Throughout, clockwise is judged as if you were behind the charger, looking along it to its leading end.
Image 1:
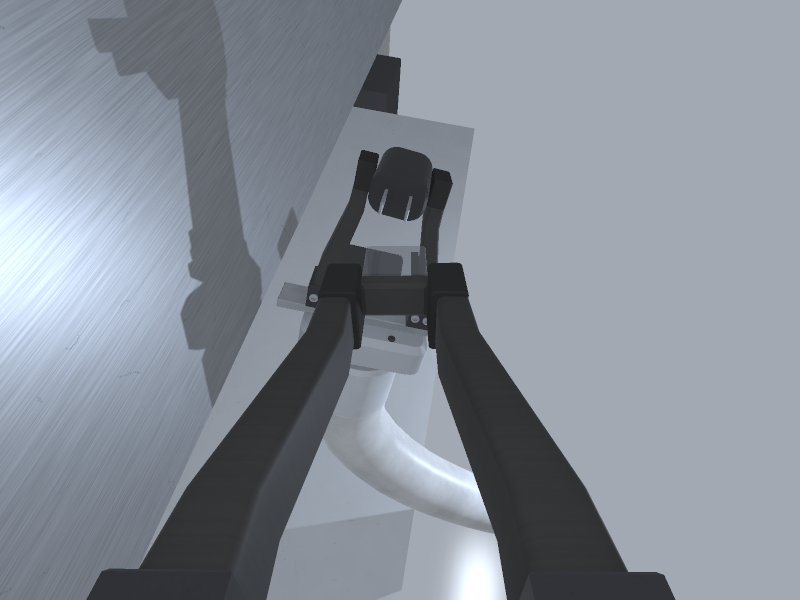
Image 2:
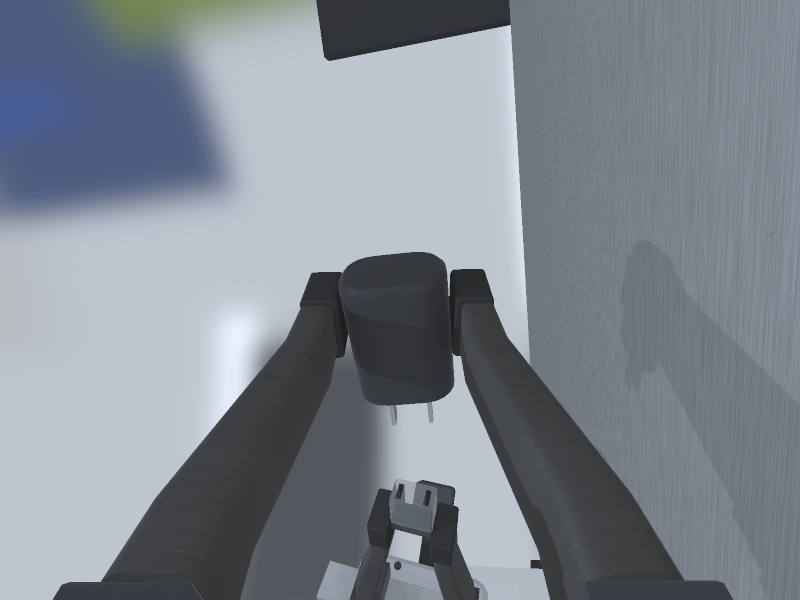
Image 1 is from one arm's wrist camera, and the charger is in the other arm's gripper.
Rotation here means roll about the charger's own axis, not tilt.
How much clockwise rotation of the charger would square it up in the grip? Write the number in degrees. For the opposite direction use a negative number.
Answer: 0
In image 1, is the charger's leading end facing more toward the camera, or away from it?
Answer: Toward
